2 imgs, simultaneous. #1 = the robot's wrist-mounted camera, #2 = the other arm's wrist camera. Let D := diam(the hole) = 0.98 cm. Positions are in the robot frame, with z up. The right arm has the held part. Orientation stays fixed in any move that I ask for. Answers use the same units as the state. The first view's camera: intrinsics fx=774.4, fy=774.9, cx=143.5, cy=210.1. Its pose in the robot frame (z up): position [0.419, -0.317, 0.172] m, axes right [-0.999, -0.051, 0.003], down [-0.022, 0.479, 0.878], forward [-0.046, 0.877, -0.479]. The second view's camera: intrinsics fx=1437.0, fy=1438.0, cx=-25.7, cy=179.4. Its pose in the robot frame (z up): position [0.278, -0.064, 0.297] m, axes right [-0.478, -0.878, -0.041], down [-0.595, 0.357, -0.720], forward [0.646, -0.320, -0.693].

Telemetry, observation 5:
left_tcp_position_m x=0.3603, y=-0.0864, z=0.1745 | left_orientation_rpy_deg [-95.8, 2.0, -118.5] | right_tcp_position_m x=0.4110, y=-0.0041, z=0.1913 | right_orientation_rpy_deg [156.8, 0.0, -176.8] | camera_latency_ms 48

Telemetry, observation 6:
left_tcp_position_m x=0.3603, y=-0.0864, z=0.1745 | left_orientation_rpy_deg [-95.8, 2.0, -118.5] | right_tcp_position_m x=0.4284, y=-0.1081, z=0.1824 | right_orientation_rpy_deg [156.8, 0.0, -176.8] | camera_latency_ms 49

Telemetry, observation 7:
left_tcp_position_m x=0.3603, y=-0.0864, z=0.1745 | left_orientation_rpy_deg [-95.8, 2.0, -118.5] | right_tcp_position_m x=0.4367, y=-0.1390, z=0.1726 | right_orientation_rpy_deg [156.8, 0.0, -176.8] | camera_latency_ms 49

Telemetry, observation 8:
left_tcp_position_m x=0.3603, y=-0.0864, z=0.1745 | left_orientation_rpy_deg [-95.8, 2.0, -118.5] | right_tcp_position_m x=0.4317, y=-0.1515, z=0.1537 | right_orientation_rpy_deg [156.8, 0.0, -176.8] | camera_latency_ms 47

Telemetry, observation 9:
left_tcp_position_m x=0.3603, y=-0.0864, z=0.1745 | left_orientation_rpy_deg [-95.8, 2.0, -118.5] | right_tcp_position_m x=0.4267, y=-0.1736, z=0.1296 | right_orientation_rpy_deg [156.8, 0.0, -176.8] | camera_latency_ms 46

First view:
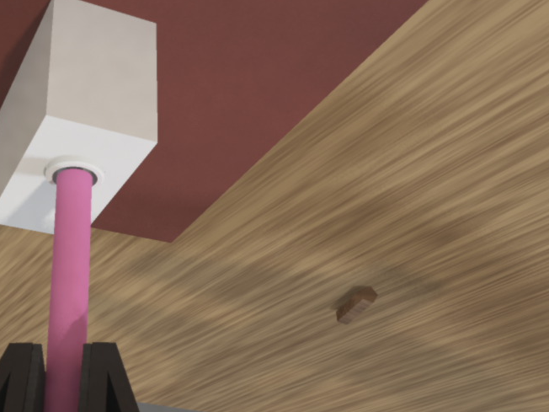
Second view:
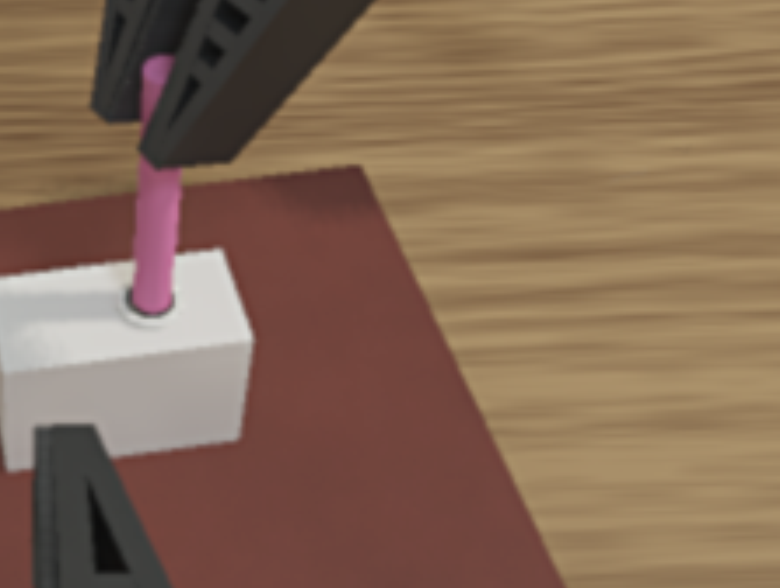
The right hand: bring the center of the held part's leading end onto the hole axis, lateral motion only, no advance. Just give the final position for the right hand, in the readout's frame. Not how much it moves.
x=0.4267, y=-0.1731, z=0.1296
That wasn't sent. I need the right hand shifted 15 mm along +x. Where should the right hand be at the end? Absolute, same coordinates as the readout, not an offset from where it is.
x=0.4417, y=-0.1736, z=0.1296
